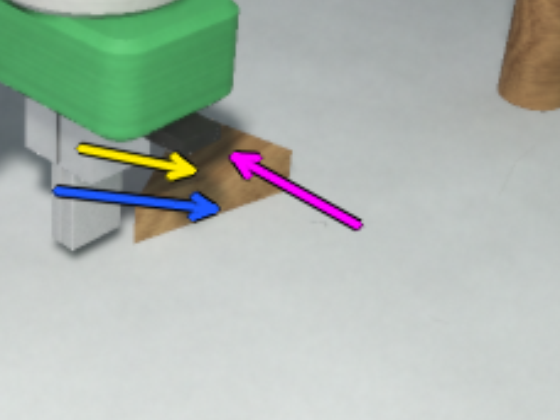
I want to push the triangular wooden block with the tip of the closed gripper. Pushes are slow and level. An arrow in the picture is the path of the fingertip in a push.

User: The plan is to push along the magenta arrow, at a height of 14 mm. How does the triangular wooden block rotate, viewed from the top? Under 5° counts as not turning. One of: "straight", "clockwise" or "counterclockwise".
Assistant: counterclockwise
